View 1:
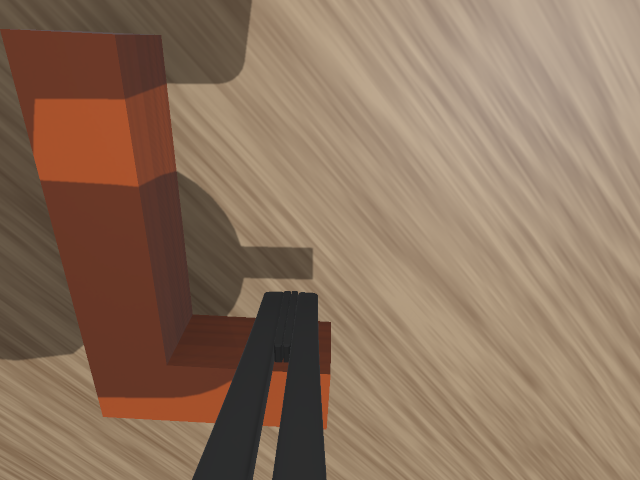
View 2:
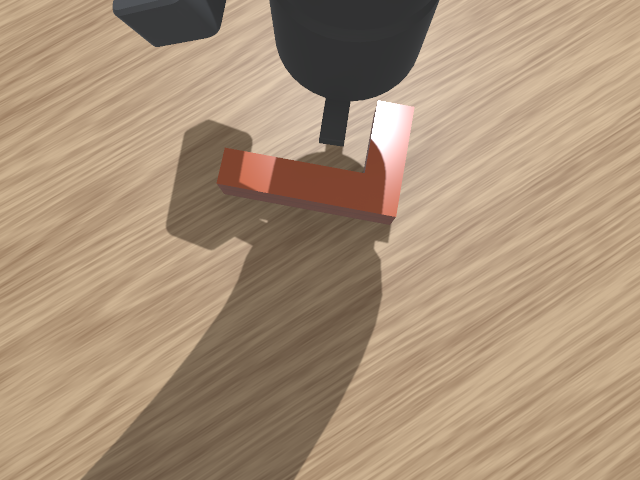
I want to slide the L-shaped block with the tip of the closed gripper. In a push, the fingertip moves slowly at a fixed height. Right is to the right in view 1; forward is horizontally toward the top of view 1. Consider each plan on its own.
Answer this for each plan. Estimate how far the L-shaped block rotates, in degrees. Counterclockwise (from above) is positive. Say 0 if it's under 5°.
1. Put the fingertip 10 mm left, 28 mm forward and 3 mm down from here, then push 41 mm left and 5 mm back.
23
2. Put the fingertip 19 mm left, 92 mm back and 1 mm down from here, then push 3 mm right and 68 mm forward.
8
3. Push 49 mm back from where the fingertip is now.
-23
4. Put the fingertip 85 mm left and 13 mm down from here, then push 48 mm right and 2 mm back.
0
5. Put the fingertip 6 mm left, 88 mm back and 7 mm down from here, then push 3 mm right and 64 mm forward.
12
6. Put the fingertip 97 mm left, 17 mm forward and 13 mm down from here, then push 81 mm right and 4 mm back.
-37
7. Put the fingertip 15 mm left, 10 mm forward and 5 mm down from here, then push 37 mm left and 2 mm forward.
20
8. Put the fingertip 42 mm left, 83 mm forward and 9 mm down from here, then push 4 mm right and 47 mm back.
0
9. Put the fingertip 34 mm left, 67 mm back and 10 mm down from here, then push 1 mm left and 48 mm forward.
0
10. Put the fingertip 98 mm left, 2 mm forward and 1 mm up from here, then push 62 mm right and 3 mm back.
0
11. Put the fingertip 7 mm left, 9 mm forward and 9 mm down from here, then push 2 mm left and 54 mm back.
-16
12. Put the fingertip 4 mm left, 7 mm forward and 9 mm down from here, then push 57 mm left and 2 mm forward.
22
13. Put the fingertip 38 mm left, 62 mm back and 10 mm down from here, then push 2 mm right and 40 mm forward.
0
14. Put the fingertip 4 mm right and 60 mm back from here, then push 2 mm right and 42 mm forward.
18
